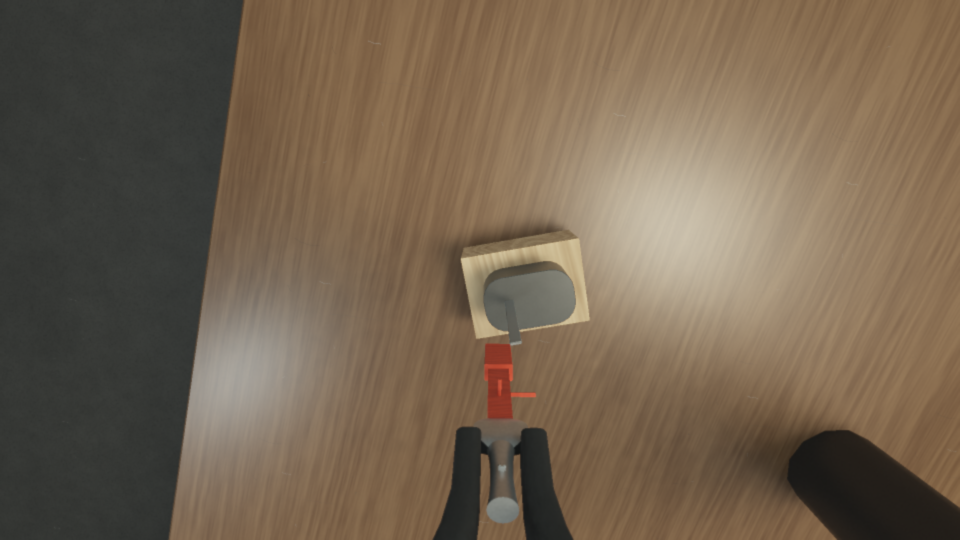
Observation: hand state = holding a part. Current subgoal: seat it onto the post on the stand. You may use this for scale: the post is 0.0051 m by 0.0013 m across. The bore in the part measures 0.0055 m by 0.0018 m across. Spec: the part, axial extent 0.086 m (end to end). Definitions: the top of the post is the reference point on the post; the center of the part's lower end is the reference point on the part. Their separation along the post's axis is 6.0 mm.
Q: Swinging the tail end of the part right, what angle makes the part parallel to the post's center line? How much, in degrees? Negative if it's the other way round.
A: +1
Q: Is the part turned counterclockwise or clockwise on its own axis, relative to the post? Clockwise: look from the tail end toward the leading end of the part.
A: Clockwise
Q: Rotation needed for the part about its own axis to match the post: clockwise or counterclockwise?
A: Counterclockwise
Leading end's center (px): [497, 350]
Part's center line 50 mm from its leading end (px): [499, 419]
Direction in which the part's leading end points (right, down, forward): [0.02, -0.24, 0.97]
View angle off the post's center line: 23 deg
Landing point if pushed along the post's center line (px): [497, 344]
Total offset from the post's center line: 0.0077 m
